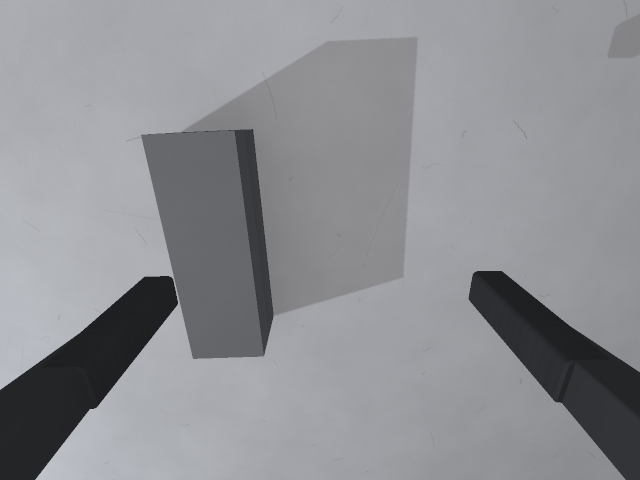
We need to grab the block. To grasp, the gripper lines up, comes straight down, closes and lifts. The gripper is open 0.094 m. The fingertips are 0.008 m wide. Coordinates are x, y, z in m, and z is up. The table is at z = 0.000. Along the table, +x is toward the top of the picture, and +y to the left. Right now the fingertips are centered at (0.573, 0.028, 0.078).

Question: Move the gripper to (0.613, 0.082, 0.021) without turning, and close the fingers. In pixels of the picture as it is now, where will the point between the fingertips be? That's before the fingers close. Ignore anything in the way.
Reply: (200, 146)

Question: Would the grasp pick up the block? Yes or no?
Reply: Yes
